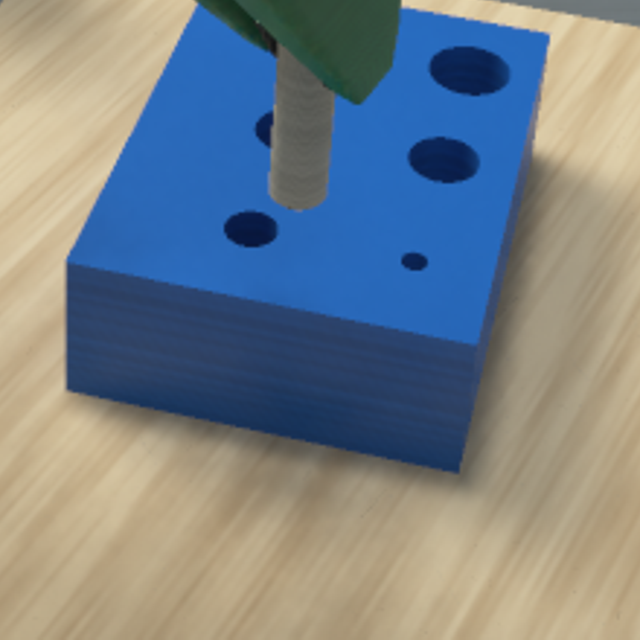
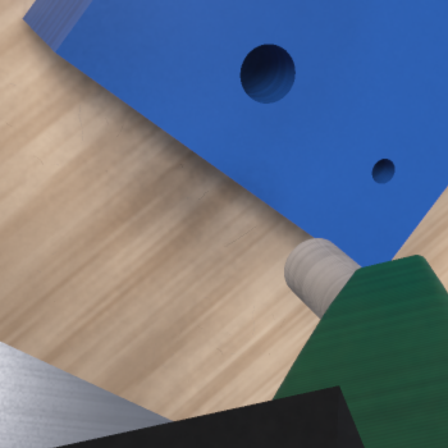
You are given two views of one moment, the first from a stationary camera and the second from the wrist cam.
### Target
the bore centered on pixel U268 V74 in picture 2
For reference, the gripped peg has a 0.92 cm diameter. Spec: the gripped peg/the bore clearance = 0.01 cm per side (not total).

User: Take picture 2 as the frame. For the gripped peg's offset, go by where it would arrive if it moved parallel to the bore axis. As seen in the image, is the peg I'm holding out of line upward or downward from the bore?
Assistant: downward

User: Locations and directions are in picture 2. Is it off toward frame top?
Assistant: No

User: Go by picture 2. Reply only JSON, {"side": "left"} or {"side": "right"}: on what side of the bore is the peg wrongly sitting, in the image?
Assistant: {"side": "left"}

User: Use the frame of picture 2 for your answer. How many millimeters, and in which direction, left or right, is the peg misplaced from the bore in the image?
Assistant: 5.1 mm, left

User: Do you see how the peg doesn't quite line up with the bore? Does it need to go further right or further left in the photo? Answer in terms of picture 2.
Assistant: It needs to go further right.
